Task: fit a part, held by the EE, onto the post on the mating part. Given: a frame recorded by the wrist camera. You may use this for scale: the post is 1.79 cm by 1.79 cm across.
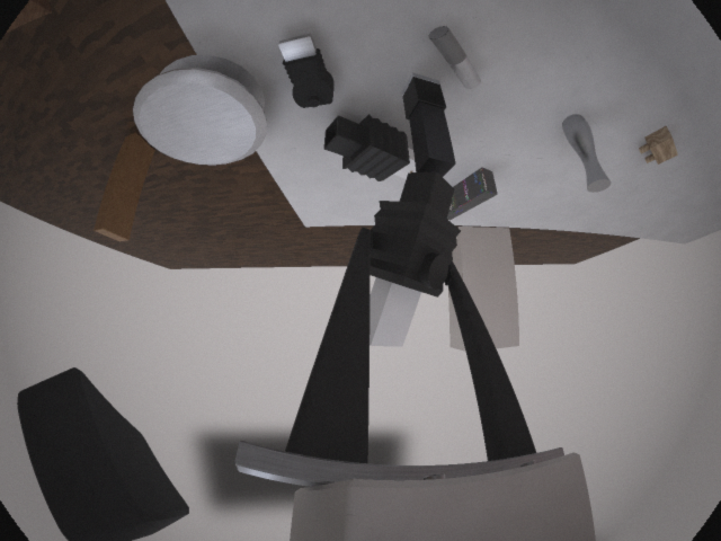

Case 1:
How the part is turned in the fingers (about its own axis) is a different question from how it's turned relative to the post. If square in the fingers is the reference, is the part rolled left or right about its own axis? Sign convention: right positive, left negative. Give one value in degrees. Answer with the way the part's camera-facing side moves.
30
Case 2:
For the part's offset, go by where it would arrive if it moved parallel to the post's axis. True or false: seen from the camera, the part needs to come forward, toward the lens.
True
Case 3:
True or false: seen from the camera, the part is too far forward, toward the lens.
False
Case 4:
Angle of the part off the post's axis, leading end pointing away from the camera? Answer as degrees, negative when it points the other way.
-5
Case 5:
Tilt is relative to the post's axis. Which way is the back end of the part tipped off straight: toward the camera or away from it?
The back end is tipped away from the camera.
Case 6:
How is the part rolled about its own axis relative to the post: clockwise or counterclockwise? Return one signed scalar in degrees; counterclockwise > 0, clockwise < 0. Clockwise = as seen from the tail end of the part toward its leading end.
-30
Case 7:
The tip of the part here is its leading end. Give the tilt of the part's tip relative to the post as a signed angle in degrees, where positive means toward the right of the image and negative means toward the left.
+21°
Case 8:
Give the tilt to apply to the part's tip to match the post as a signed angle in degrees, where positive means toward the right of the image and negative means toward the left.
-21°
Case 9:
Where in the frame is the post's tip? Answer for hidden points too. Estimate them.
[435, 168]
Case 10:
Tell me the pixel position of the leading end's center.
[431, 181]
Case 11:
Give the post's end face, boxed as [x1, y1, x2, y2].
[416, 157, 456, 178]
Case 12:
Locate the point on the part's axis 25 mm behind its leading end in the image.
[420, 218]
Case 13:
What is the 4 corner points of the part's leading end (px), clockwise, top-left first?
[406, 172], [437, 171], [455, 189], [426, 188]
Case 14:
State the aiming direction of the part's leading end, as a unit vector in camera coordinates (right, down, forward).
[0.31, -0.95, 0.00]
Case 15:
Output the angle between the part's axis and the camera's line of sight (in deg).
67
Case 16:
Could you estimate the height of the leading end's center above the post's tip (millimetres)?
5.6
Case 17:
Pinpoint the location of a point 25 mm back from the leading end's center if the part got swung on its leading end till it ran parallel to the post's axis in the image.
[436, 218]
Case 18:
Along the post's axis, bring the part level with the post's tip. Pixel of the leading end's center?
[430, 173]
